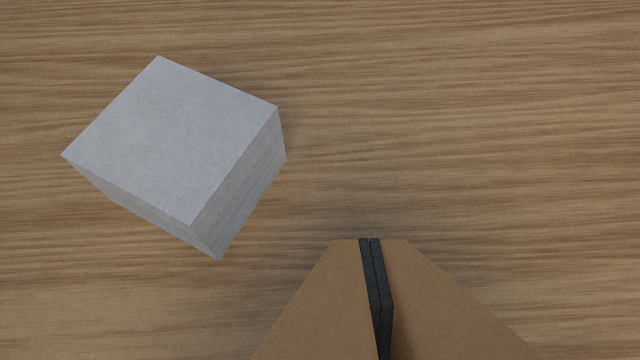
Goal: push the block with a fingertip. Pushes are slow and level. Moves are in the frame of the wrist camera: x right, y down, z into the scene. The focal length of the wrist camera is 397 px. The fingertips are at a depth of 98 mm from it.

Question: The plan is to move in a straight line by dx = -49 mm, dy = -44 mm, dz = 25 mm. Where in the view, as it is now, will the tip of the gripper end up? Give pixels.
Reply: [198, 104]

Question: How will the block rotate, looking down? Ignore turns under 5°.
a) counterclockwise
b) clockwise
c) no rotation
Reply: a

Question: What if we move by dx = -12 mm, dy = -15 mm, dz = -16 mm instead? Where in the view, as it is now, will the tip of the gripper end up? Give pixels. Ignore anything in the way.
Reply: [317, 211]

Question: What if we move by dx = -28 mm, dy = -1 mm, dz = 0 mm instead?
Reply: [253, 261]

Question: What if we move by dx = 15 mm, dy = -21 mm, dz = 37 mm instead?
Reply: [398, 179]

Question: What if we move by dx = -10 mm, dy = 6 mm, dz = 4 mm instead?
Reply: [326, 284]

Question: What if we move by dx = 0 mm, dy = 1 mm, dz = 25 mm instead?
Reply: [357, 252]

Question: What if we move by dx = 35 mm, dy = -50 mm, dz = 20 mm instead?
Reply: [476, 84]
